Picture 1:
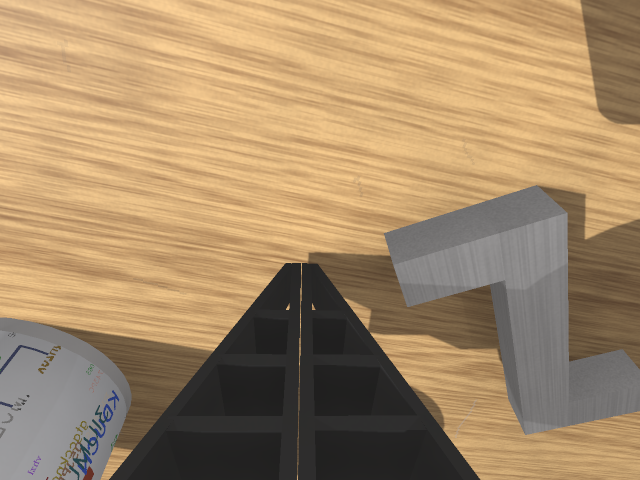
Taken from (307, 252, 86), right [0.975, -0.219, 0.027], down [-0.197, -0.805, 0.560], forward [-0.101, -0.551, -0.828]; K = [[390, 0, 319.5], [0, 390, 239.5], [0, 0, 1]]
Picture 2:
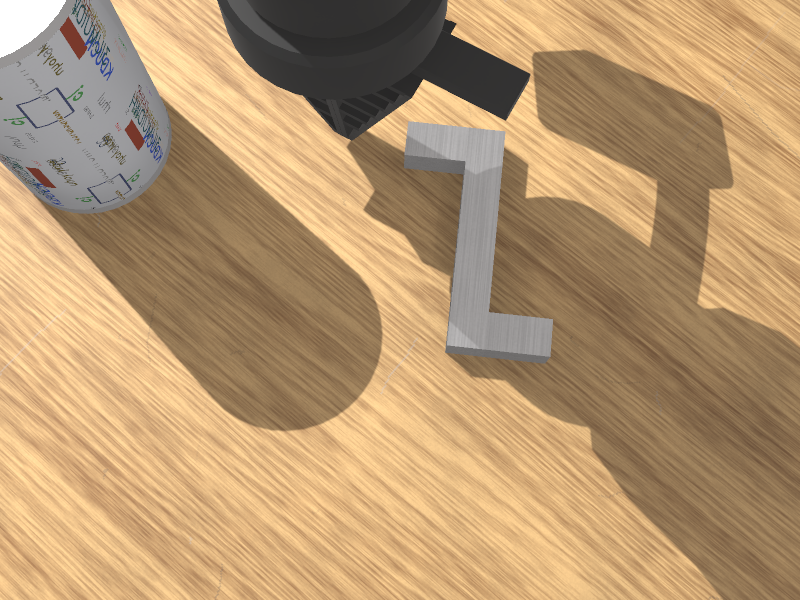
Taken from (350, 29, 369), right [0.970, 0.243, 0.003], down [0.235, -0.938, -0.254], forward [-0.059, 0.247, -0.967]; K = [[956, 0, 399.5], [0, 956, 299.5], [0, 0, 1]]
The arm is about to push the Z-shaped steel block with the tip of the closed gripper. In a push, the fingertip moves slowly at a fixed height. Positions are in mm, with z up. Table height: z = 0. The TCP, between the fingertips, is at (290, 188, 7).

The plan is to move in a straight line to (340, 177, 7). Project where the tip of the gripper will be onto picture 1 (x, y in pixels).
(492, 274)

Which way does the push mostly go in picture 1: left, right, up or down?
right

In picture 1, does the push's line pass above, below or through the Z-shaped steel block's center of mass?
Above it

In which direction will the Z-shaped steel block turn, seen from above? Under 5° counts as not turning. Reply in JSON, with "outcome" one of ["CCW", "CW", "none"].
{"outcome": "CW"}

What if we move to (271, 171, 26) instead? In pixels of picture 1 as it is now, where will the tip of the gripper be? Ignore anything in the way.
(243, 394)
